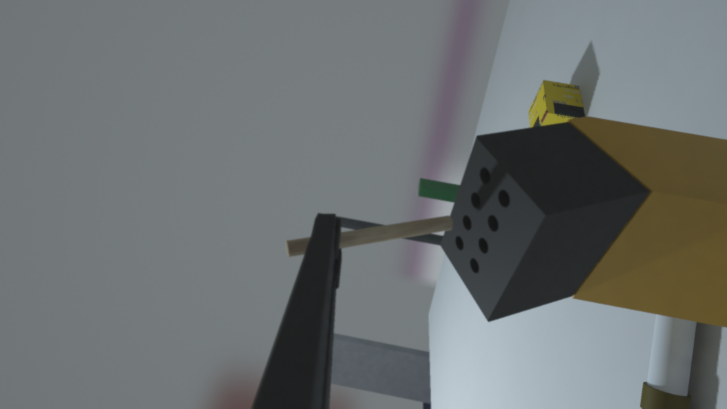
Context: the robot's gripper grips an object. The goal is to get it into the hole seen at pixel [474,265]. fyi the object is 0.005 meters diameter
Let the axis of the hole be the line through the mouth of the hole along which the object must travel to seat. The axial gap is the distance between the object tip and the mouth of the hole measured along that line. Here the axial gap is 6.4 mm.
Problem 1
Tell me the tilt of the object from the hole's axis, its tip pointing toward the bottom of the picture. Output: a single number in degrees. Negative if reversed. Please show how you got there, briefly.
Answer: Tip at (449, 222)
50 mm back along its center line: (303, 246)
If it were straight, that would be at (305, 254)
The difference has a component of 8.2 px toward the top of the picture
At about 3.29 px/mm, that's 8.2 / 3.29 = 2.5 mm
Its rear end leans asin(2.5 / 50) = 3° that way, so its tip points toward the bottom of the picture
Answer: 3
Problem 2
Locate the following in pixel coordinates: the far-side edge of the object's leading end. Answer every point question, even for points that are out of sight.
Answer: (445, 223)
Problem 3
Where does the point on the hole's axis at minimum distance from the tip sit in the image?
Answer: (458, 269)
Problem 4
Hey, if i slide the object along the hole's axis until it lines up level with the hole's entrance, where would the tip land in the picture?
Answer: (465, 219)
